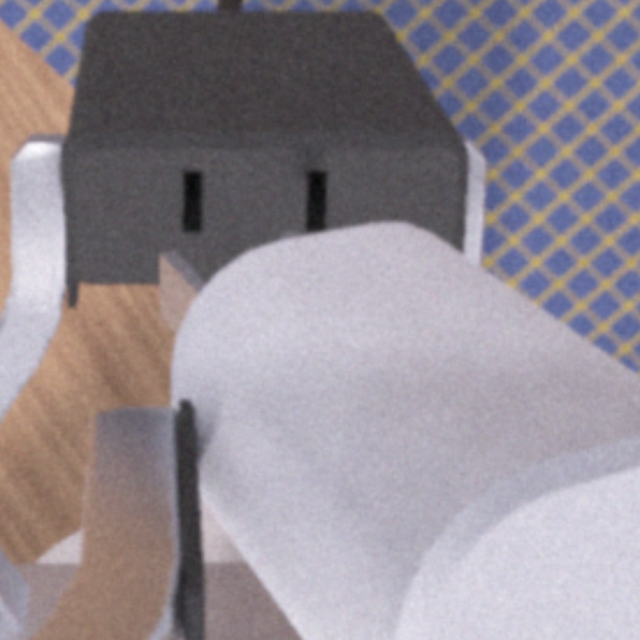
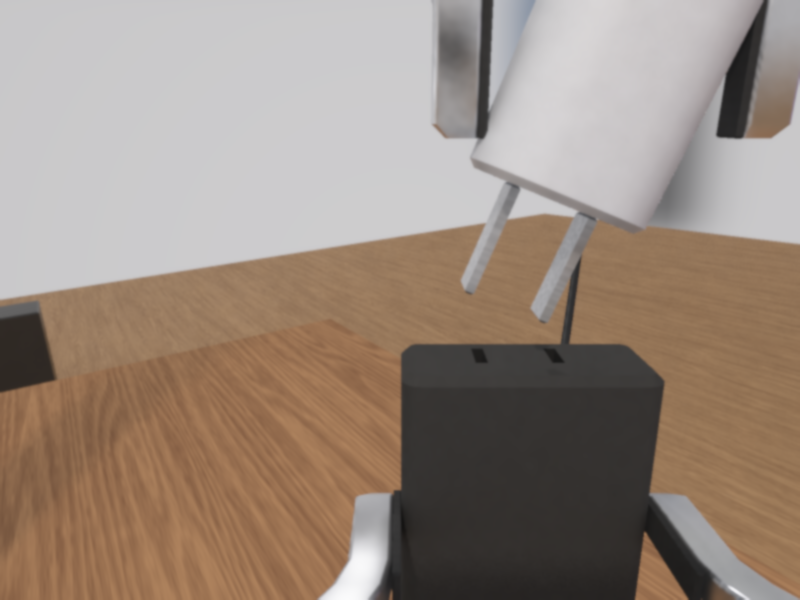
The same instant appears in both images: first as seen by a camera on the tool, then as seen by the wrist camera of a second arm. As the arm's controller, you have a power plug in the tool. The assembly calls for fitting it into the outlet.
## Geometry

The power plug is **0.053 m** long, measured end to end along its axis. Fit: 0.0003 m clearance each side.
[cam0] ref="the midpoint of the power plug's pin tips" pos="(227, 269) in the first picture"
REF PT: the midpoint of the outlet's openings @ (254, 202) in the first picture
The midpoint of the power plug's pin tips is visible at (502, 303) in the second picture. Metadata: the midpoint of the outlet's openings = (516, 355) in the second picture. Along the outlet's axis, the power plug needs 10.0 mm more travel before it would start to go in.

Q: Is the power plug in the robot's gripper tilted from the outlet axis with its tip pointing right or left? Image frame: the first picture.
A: Left

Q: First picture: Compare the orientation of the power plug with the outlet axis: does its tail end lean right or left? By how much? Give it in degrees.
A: 22° right

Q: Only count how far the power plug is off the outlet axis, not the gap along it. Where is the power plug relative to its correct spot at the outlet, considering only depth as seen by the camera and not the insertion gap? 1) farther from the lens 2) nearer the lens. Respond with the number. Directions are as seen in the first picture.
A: 1

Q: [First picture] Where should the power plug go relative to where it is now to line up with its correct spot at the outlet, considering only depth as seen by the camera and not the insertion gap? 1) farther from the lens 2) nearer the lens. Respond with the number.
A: 2

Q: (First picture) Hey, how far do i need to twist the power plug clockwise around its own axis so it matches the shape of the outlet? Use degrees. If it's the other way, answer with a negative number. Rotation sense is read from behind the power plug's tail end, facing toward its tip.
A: 0

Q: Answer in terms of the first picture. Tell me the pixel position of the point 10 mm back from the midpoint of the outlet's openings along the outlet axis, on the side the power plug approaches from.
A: (262, 244)

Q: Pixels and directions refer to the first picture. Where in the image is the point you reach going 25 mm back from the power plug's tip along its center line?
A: (361, 400)

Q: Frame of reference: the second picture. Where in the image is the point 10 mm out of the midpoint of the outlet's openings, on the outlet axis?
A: (519, 299)

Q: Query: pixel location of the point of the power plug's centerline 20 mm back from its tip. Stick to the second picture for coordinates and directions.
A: (556, 186)

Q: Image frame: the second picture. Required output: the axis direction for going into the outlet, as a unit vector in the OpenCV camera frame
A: [0.00, 0.96, 0.27]

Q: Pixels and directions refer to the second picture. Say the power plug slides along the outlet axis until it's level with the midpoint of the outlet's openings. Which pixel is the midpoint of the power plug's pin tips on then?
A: (499, 361)

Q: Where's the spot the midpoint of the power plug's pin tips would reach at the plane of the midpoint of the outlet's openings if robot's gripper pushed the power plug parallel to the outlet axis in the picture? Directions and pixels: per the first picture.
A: (221, 226)
